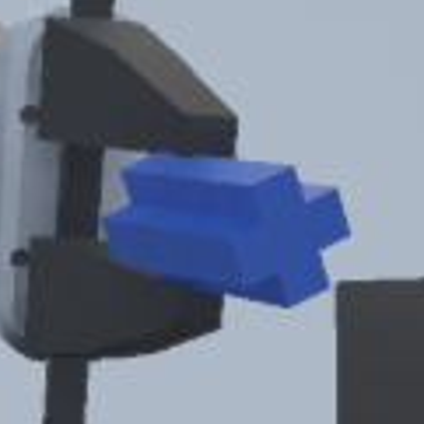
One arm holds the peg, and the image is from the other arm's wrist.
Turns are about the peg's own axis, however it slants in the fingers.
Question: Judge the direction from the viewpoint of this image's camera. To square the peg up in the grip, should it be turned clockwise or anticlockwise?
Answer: clockwise

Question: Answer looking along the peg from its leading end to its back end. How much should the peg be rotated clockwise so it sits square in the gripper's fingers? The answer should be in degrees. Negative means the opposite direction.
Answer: 25
